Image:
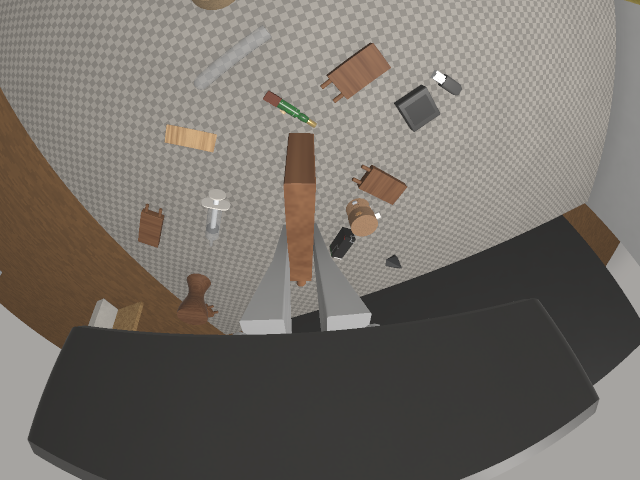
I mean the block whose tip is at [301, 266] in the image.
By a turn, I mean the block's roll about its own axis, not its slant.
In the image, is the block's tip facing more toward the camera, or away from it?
Away

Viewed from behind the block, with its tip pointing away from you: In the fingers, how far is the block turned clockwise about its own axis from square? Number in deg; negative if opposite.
+2.7
